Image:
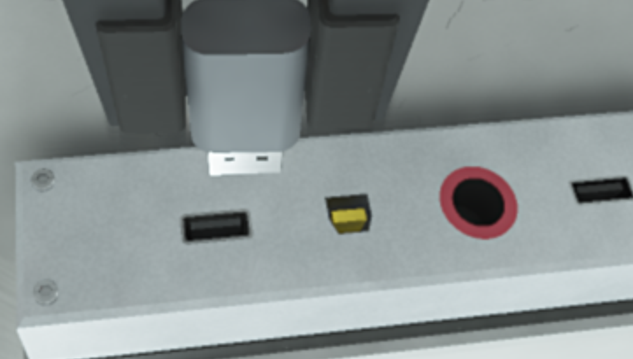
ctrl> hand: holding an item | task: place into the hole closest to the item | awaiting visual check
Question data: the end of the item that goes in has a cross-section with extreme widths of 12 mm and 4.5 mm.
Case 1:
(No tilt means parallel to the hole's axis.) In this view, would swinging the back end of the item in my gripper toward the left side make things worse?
Yes
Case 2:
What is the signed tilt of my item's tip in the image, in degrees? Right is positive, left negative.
4.4°
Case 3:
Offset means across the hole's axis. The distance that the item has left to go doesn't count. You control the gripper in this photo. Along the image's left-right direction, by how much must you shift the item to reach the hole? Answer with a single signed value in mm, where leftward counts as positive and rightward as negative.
+3 mm
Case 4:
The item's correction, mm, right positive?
-3 mm
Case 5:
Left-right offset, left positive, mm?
-3 mm
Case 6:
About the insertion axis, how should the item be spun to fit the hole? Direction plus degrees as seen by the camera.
CCW 6.0°
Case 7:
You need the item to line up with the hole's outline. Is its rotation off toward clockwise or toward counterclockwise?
It's off toward clockwise.
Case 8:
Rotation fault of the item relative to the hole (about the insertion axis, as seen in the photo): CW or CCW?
CW
